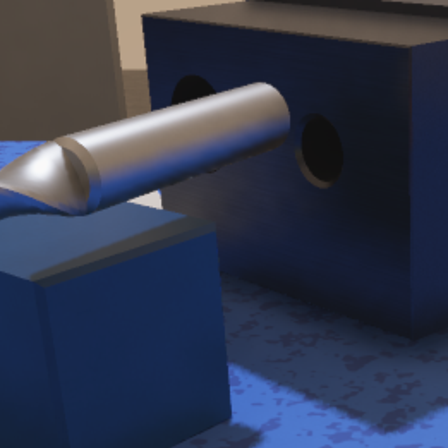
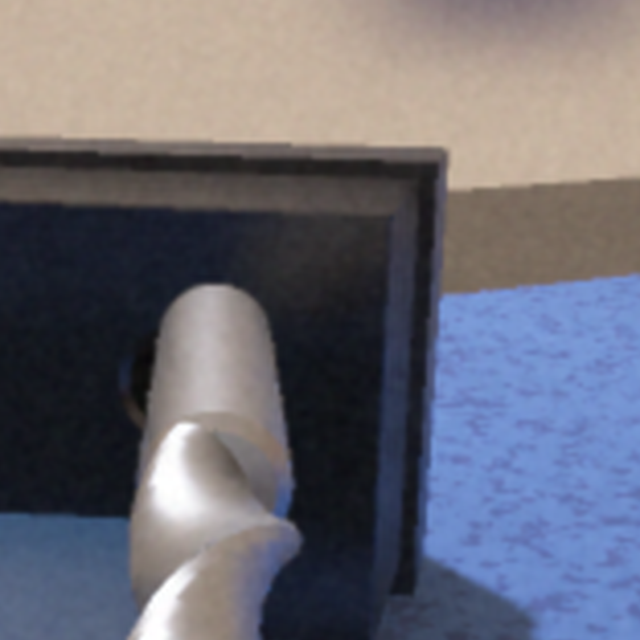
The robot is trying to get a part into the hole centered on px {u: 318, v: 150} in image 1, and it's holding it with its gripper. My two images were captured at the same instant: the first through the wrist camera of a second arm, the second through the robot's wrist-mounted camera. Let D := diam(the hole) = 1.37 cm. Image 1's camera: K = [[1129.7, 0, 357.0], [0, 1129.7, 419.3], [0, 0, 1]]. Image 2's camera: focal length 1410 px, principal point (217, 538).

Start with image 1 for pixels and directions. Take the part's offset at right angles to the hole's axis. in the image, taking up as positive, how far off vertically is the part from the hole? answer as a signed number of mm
+9.0 mm

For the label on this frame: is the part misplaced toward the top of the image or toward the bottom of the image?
Top

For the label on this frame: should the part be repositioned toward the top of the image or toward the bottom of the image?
Bottom

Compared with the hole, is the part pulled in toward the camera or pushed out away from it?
Pulled in

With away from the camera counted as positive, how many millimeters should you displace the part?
13.3 mm

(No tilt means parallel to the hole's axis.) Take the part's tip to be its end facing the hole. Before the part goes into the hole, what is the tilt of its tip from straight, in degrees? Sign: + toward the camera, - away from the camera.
-12.7°

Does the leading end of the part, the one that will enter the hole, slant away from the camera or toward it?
away

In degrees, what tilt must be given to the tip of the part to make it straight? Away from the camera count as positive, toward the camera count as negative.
-12.7°

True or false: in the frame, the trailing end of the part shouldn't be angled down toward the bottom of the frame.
True
